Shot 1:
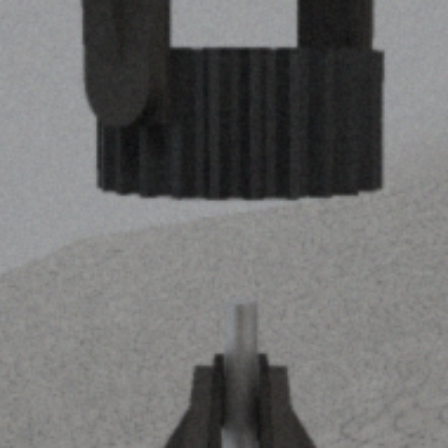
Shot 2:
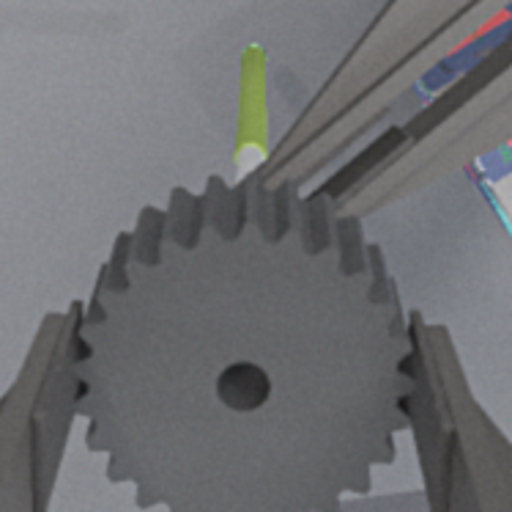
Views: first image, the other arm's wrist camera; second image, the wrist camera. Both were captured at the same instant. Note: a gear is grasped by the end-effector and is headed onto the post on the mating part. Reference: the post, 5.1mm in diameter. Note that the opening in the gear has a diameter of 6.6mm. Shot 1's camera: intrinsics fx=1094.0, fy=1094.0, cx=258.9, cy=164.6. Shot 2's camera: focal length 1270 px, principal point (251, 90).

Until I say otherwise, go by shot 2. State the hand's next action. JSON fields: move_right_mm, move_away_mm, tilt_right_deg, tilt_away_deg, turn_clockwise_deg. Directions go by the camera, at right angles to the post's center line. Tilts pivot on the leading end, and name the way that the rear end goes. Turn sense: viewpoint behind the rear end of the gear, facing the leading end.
{"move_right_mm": 0.0, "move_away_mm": 0.0, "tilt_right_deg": 0, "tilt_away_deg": 0, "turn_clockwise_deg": 0}
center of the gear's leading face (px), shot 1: (240, 186)
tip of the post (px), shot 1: (240, 300)
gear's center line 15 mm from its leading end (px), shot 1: (240, 83)
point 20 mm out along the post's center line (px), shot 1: (240, 165)
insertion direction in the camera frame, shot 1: [0.00, 1.00, 0.07]
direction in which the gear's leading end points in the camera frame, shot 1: [0.00, 1.00, 0.07]
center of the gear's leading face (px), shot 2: (245, 318)
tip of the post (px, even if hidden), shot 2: (247, 270)
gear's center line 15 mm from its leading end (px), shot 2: (244, 369)
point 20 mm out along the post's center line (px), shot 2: (245, 328)
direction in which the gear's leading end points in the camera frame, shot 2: [0.01, -0.24, 0.97]
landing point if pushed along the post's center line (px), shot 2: (247, 270)
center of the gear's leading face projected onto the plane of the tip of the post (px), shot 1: (240, 300)
